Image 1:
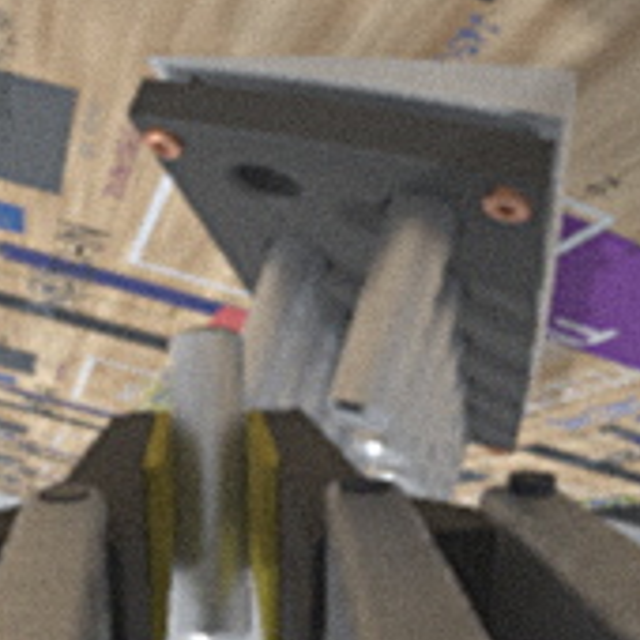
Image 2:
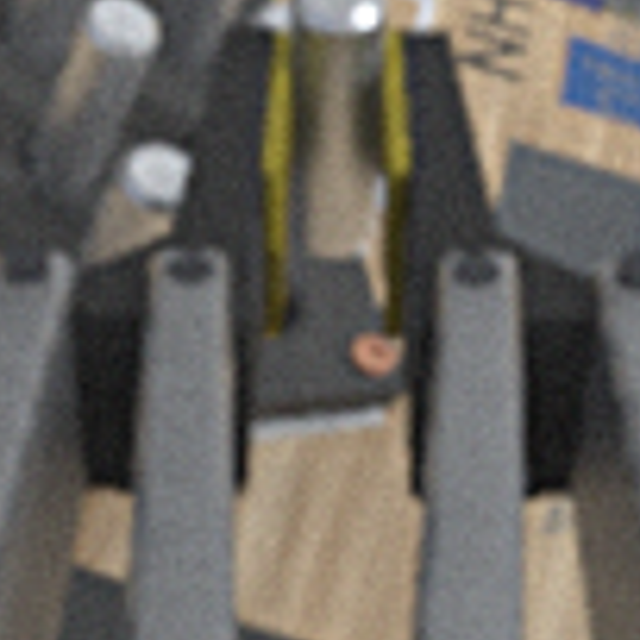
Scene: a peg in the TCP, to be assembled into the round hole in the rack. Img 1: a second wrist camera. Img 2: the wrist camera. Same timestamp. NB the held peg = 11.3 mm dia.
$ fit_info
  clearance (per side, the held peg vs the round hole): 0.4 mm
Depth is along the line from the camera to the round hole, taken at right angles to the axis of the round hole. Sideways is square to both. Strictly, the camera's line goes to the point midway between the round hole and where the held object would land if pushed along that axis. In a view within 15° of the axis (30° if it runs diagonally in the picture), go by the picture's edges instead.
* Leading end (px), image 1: (206, 332)
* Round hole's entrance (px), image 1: (266, 186)
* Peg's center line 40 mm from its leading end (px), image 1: (213, 598)
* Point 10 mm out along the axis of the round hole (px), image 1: (247, 238)
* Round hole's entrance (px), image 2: (263, 300)
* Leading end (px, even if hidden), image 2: (334, 230)
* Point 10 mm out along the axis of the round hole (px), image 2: (286, 266)
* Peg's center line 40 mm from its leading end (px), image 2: (337, 27)
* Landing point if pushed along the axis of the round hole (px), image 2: (264, 335)
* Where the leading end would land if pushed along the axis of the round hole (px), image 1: (266, 170)

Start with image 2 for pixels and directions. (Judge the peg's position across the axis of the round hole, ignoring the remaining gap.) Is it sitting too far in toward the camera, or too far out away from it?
Too far in toward the camera

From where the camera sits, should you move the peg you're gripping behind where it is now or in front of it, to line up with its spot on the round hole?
Behind

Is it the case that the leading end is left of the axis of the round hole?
No

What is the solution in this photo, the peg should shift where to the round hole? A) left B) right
A

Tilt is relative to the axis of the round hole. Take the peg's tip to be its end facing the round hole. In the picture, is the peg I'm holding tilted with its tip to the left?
No

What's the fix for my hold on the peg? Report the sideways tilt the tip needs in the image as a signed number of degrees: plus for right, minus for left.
-19°

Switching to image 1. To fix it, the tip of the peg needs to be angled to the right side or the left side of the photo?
It needs to be angled to the right side.

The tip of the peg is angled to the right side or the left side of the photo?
It is angled to the left side.

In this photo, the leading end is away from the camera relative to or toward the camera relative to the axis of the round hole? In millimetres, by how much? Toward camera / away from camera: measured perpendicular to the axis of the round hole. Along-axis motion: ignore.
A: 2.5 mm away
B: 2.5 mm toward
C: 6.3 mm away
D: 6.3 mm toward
D

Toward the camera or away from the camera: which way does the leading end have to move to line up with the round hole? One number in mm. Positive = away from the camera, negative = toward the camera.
6.3
